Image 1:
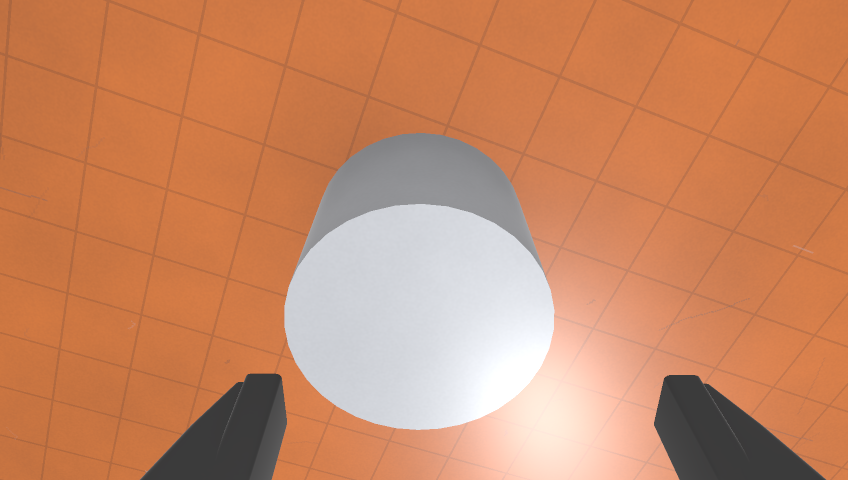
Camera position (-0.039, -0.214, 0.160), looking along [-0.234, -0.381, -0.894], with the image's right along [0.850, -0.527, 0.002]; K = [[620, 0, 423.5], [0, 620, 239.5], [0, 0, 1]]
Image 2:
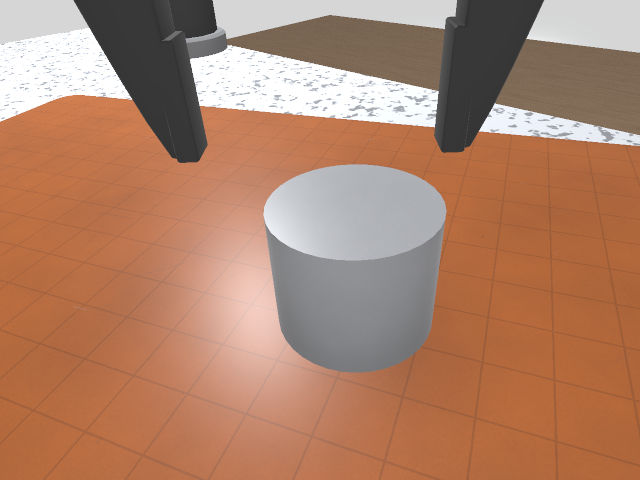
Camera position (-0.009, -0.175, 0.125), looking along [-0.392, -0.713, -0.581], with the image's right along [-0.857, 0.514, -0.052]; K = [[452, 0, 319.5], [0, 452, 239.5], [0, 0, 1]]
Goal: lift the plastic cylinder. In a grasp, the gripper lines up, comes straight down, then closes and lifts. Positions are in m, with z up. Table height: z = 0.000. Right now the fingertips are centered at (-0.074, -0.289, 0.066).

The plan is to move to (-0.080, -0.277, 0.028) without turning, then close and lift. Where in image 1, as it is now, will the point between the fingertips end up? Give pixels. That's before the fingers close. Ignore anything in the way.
(414, 275)

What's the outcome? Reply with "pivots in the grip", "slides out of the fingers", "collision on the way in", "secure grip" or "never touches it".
secure grip

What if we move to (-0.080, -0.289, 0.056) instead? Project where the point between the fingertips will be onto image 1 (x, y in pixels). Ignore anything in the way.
(444, 378)
